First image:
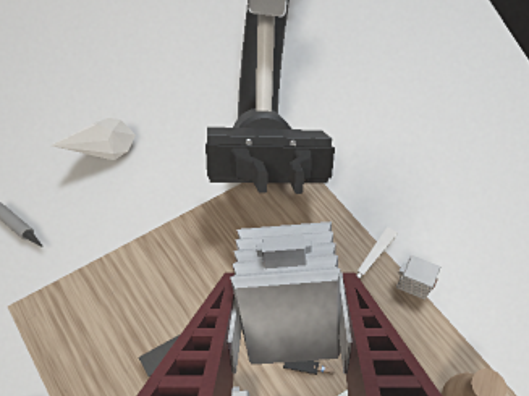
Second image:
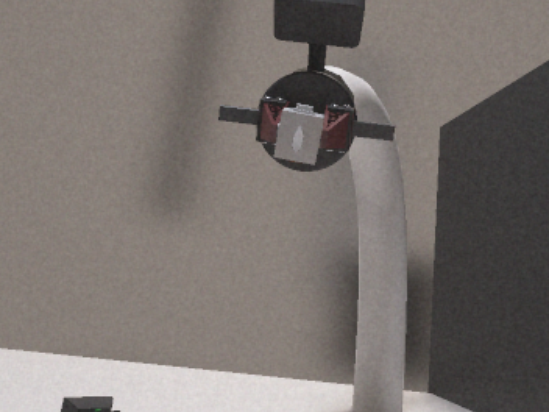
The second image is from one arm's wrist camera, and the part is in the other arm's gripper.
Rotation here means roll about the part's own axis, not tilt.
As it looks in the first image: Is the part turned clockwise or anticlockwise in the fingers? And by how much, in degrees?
4° anticlockwise
